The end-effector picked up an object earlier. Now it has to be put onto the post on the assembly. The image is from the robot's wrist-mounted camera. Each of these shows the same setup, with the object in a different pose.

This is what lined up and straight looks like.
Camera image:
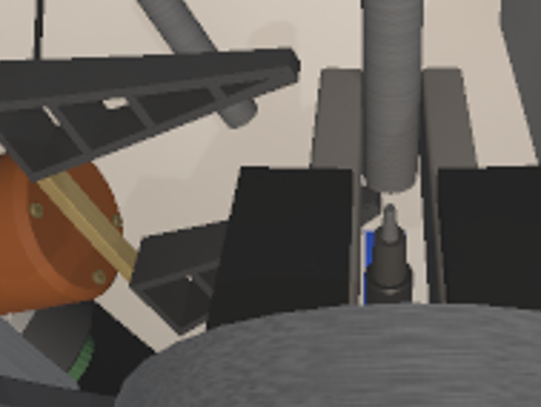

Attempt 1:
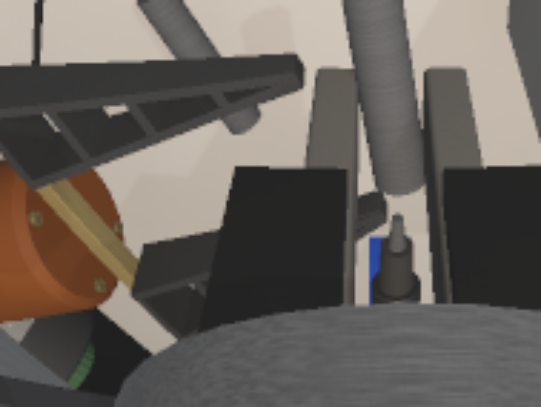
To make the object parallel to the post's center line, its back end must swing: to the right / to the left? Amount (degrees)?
right, 8.7 deg

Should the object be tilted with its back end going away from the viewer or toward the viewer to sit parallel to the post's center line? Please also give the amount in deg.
toward, 7.6 deg

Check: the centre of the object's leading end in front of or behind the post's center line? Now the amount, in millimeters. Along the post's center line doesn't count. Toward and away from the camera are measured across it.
behind, 2.1 mm

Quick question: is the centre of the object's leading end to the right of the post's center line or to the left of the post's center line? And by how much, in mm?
right, 0.7 mm
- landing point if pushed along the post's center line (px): [400, 211]

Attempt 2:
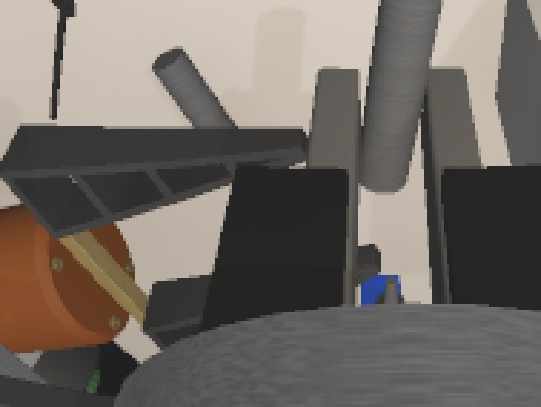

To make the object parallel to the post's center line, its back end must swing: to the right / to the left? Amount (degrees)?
left, 5.4 deg

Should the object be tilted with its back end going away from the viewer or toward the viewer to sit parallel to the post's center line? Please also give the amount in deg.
toward, 0.5 deg

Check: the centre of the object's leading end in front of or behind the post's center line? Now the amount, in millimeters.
behind, 0.1 mm

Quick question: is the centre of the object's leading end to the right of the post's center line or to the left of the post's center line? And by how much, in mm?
left, 4.1 mm
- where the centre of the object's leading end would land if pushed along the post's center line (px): [376, 279]

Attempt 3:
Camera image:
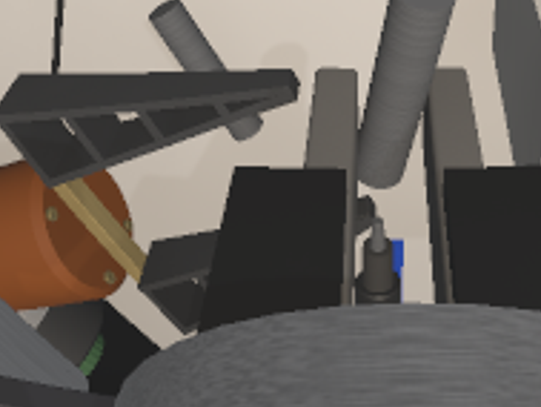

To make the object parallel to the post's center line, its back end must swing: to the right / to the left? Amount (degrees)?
left, 9.2 deg

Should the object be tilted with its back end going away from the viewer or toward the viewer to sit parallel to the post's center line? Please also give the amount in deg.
away, 10.4 deg

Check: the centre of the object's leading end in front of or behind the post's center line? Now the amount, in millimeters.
in front, 4.8 mm

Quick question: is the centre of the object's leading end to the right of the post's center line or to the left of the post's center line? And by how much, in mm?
left, 0.1 mm
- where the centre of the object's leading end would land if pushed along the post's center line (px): [377, 233]

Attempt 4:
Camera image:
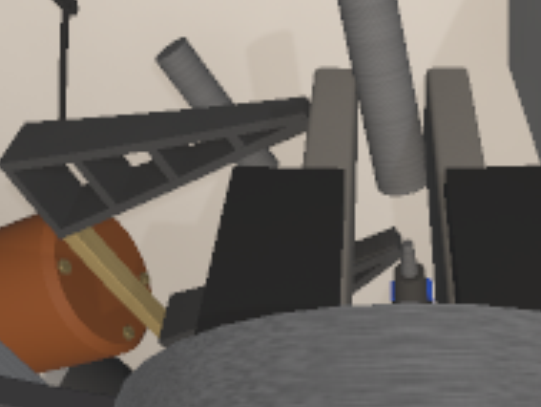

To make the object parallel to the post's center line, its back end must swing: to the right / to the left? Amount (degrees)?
right, 7.3 deg

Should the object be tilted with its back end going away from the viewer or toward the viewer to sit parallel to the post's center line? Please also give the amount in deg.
toward, 12.1 deg

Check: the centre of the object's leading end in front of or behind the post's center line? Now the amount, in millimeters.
in front, 4.9 mm

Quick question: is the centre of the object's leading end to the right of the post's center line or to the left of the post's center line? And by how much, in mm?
0.0 mm
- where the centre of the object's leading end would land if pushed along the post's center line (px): [408, 255]

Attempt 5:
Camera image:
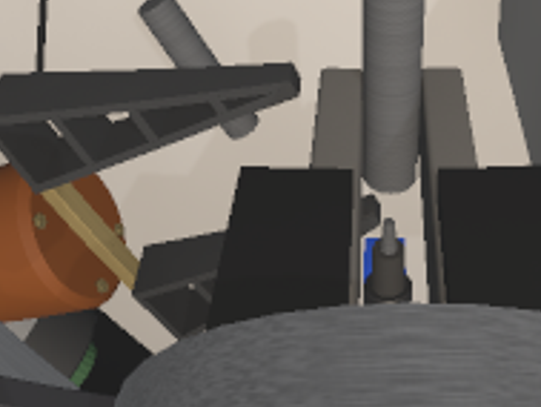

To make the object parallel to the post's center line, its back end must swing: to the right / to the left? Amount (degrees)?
left, 0.4 deg

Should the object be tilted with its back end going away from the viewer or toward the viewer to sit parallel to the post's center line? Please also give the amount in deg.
away, 0.2 deg

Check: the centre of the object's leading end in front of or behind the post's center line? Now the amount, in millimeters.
0.0 mm

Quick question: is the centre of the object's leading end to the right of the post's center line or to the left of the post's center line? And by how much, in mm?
0.0 mm
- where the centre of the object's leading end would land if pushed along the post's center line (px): [389, 221]

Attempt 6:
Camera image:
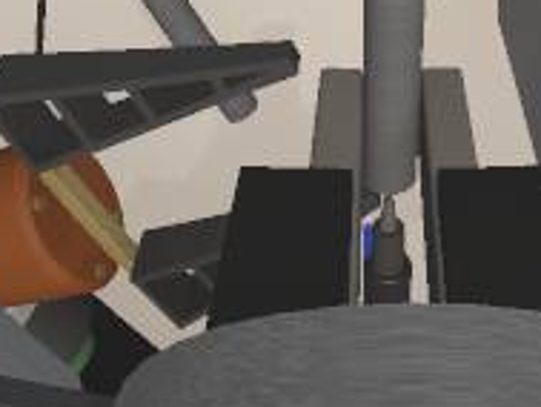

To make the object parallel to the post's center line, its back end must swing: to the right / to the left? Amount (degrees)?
left, 0.7 deg

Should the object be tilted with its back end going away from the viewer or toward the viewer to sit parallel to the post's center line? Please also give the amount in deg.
toward, 2.0 deg

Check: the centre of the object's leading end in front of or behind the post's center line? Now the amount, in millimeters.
in front, 3.4 mm

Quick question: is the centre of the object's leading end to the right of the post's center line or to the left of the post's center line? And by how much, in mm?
right, 0.1 mm
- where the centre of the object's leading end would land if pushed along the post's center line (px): [388, 208]
